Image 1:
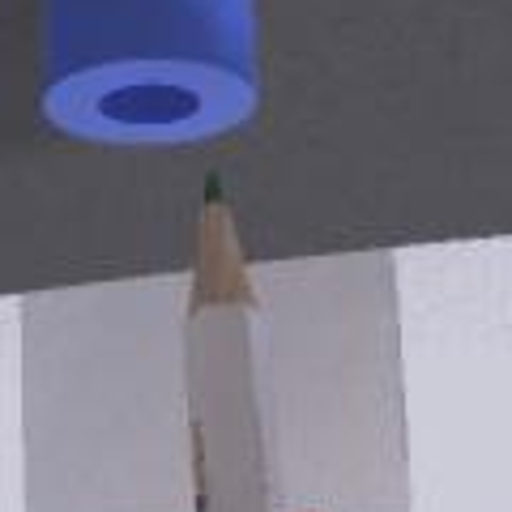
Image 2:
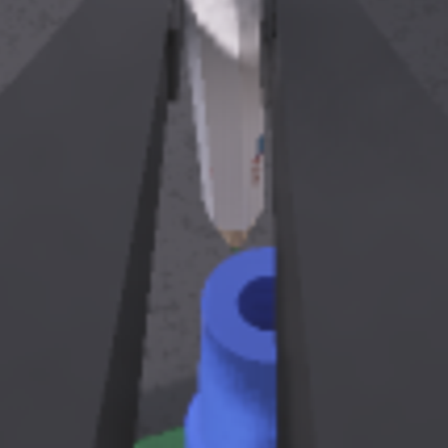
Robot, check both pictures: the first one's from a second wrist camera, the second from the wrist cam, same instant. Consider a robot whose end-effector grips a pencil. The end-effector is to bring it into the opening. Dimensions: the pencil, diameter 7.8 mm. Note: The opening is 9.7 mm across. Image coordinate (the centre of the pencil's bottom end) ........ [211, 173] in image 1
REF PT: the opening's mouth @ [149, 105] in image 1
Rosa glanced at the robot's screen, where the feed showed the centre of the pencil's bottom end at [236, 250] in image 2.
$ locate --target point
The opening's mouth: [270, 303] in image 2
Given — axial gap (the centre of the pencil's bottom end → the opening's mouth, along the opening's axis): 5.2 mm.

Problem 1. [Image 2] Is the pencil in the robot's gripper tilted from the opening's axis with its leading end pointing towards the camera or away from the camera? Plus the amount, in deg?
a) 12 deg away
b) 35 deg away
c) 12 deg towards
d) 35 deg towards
a
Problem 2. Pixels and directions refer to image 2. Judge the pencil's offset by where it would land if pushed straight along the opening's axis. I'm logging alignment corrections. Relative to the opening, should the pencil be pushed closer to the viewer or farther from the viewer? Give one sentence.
It should be pushed closer to the viewer.
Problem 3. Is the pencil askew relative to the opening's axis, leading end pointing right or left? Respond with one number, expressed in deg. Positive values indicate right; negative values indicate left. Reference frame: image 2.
2
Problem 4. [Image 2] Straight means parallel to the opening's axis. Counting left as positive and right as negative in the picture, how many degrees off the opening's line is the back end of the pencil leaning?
2°
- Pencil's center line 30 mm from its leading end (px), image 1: [237, 472]
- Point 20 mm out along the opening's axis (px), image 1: [153, 312]
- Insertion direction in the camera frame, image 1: [-0.06, -0.99, 0.11]
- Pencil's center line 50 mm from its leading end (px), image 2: [226, 74]
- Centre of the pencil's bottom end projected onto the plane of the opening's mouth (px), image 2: [234, 269]
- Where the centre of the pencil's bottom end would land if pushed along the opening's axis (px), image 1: [210, 124]
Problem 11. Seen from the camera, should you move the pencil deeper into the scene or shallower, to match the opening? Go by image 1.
Shallower
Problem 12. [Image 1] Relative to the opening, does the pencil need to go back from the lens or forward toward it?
Forward toward the lens, 5.3 mm.
